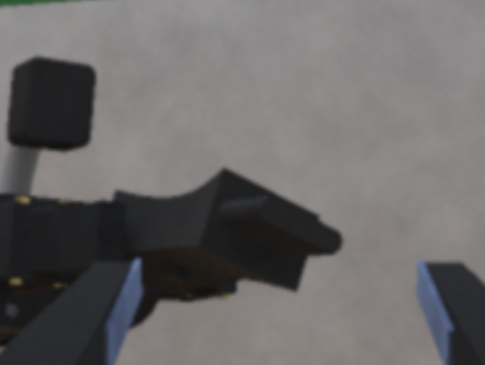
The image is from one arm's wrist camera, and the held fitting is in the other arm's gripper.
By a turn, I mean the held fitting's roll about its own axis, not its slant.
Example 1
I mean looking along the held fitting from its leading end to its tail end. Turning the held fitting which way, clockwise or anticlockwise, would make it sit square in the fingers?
anticlockwise
